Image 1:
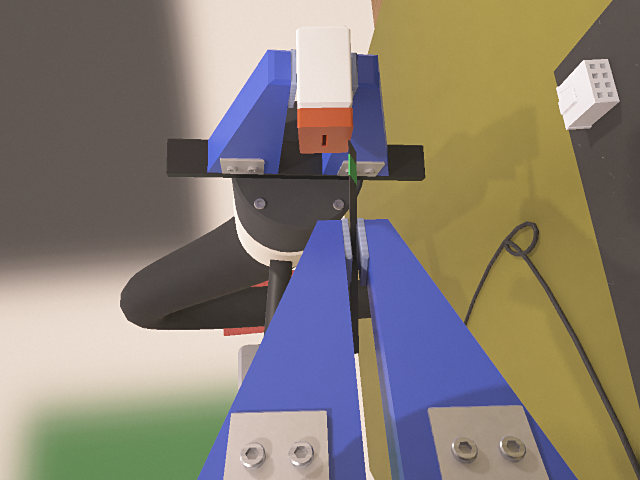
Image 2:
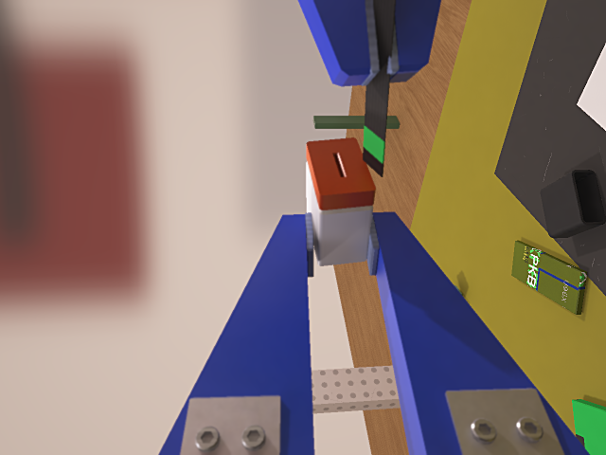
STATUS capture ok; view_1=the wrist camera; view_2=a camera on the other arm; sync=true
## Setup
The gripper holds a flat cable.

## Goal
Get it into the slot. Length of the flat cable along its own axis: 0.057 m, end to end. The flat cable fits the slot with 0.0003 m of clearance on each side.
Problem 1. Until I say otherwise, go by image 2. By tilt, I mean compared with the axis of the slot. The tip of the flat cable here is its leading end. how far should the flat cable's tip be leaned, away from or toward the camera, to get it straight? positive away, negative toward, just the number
+5°
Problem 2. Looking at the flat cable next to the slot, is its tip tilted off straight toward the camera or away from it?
Its tip is tilted off toward the camera.
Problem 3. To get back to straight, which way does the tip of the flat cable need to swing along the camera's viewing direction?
Away from the camera
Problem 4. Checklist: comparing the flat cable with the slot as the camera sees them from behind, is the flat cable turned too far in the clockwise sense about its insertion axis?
No
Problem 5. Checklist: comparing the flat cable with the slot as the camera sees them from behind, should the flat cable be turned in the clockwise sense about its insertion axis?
Yes
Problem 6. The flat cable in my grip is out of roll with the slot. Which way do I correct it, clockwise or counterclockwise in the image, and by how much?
Clockwise, by 16°.
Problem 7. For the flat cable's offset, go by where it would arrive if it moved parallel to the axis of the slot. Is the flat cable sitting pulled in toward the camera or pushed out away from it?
Pulled in toward the camera, 1.4 mm.
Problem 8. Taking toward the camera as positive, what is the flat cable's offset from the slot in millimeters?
1.4 mm
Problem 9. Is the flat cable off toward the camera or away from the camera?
toward the camera
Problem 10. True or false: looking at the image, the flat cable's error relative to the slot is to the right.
True
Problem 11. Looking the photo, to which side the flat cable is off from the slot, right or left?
Right
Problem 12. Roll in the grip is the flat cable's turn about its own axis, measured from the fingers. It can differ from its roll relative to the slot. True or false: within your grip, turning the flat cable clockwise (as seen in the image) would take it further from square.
False
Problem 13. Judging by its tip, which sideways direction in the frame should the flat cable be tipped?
Left
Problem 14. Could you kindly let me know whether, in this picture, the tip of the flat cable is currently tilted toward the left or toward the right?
The tip is tilted toward the right.
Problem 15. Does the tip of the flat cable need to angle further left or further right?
Further left
